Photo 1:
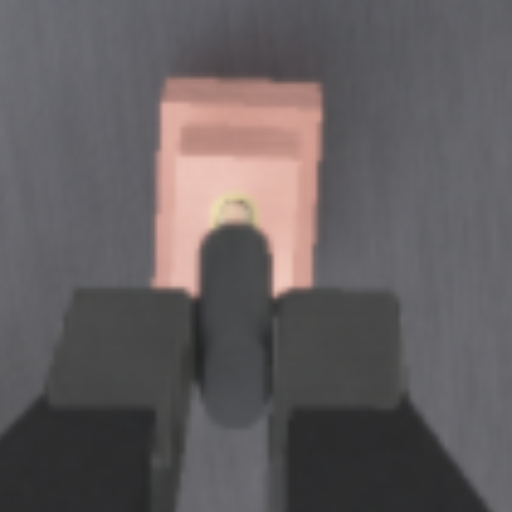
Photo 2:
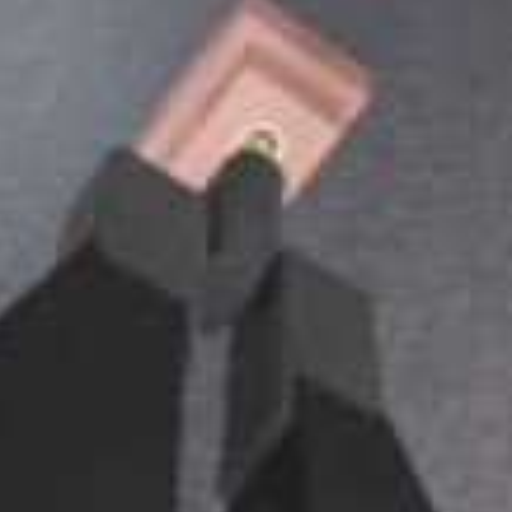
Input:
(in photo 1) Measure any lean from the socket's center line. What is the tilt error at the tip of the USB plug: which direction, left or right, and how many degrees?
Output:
Left, 2°
